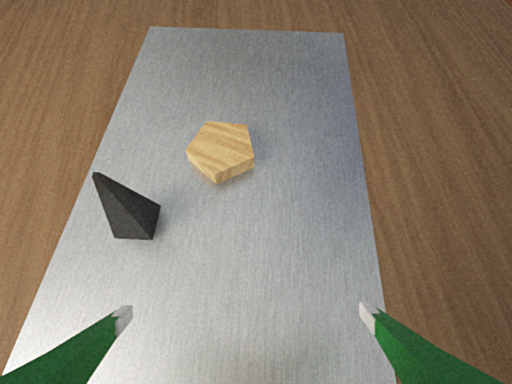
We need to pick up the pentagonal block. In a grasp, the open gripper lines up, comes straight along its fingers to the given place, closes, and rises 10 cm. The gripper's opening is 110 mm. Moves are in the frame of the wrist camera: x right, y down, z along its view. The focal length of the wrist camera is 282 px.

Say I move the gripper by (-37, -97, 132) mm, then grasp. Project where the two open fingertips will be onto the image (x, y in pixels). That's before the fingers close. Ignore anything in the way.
(155, 151) and (269, 150)

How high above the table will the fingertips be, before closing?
10 mm

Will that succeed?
Yes
